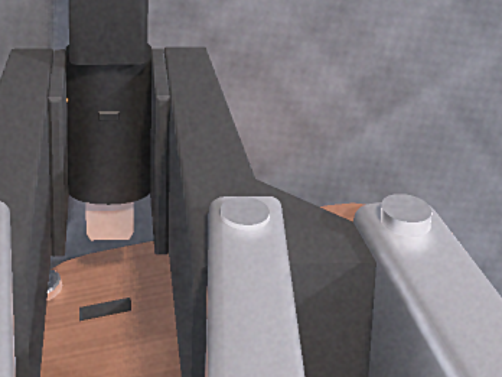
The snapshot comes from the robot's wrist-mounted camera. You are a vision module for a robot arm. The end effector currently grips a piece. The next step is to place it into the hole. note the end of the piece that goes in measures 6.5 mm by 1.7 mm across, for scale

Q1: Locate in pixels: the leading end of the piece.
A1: x=109, y=236
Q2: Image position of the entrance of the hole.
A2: x=105, y=309
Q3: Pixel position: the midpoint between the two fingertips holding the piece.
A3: x=109, y=121
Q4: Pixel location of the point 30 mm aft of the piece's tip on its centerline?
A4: x=108, y=38
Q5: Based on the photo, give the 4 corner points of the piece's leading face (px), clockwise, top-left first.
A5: x=91, y=234, x=128, y=233, x=128, y=239, x=90, y=240
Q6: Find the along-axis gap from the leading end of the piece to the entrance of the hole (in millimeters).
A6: 9.7 mm
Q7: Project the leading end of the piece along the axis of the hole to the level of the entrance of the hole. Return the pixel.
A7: x=124, y=291
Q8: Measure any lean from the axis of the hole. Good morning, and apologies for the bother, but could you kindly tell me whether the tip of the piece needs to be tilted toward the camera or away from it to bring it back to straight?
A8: Away
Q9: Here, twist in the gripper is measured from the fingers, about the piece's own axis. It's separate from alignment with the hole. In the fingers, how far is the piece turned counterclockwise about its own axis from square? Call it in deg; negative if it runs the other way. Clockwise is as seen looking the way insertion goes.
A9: 0
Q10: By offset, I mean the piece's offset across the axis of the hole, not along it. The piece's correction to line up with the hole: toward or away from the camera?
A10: Toward
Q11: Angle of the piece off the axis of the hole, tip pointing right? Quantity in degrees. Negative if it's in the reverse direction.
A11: -12
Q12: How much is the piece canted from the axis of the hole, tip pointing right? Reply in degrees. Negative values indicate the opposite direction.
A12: -12
